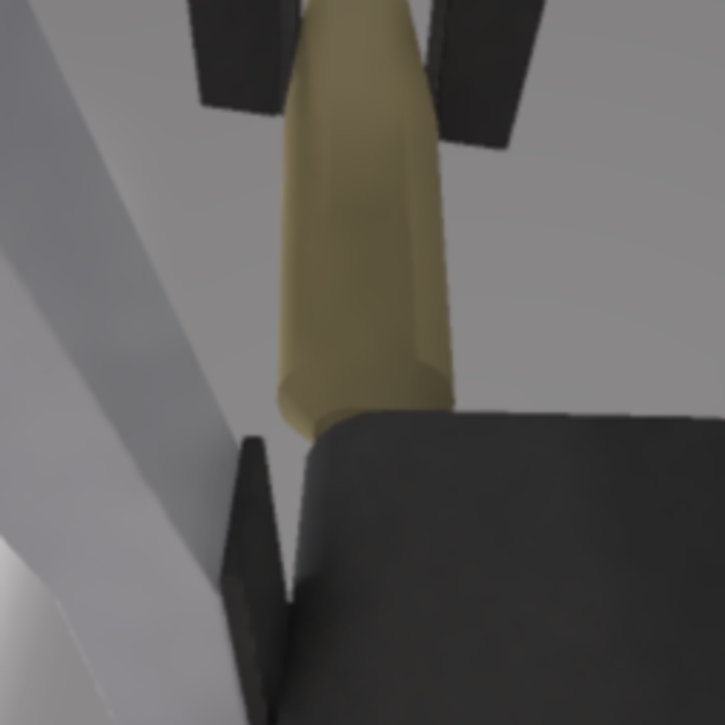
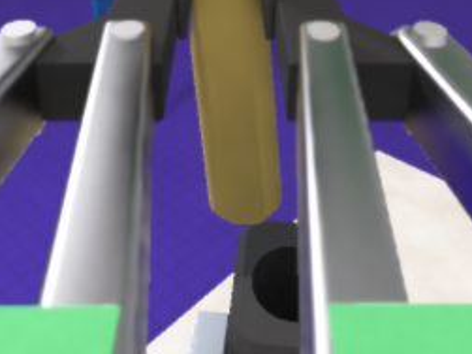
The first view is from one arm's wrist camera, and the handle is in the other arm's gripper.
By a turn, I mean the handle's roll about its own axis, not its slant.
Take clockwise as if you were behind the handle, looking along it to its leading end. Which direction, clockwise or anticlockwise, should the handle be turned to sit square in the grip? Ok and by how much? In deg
4° anticlockwise
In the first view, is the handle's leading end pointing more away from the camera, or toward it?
toward
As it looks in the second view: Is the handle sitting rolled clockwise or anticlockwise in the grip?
clockwise
